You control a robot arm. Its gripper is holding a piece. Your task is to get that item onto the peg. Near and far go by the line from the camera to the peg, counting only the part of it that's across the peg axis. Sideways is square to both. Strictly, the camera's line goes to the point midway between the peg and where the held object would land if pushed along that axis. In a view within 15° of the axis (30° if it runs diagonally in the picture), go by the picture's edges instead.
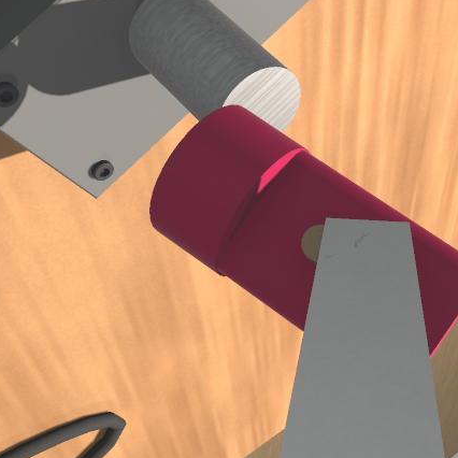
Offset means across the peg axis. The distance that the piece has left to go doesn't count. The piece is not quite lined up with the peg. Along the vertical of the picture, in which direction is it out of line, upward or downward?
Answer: Downward
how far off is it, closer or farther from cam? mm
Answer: closer, 8.2 mm
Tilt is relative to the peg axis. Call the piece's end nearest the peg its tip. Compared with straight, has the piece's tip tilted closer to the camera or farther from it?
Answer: Closer to the camera.
